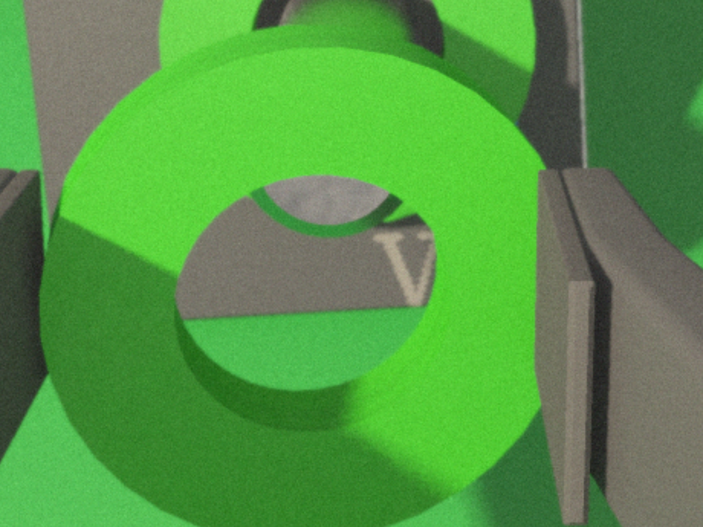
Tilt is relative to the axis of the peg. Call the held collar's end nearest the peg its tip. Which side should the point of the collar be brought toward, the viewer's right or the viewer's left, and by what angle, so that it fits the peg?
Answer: The viewer's right, 10°
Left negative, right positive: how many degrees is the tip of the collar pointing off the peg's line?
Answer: -10°
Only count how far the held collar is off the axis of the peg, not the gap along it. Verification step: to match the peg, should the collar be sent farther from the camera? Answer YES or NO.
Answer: NO
